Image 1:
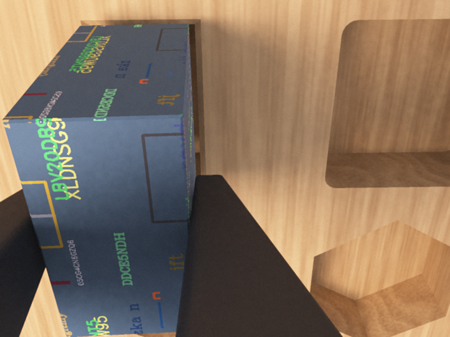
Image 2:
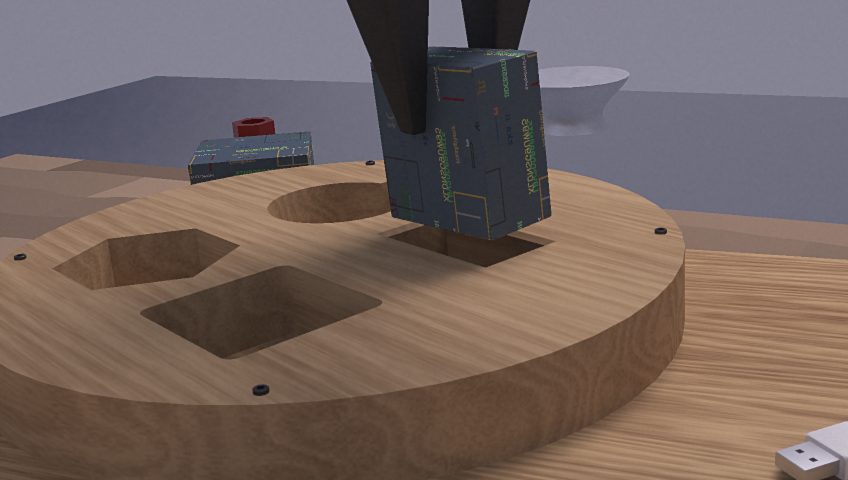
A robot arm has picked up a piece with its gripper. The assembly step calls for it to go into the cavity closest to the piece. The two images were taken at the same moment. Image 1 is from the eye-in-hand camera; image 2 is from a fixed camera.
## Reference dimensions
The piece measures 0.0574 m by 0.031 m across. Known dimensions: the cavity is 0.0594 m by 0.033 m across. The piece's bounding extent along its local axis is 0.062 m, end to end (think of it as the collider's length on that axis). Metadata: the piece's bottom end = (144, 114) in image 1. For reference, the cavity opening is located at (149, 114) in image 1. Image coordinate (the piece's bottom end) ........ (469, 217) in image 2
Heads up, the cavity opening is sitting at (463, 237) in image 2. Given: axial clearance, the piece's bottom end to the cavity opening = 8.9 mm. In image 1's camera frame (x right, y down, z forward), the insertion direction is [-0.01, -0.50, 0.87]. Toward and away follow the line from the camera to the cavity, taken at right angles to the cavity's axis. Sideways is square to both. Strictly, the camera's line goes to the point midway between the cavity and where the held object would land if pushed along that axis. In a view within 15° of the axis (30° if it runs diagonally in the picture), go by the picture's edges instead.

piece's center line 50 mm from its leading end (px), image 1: (123, 208)
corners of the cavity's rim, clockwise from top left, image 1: (87, 26), (194, 25), (201, 187), (113, 188)
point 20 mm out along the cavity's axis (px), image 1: (141, 140)
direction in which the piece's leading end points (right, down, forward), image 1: [-0.05, -0.53, 0.85]
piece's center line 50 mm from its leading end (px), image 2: (454, 89)
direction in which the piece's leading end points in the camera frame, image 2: [0.12, 0.94, 0.31]
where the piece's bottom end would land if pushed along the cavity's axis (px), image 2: (470, 239)
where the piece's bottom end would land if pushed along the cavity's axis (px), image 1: (148, 104)

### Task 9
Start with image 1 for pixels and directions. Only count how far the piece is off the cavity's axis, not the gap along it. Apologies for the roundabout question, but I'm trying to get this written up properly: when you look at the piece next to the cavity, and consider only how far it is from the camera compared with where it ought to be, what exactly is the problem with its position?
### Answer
It's too close to the camera

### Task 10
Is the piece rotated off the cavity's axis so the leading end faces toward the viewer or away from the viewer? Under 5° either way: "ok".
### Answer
ok

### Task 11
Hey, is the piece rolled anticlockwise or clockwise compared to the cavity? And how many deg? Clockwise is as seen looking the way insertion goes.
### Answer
0°

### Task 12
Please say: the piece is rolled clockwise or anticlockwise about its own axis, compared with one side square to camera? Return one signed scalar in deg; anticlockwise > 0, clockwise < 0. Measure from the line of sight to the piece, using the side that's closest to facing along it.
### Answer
17

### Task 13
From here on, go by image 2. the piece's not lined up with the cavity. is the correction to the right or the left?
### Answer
to the left

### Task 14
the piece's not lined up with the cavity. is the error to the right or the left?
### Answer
to the right
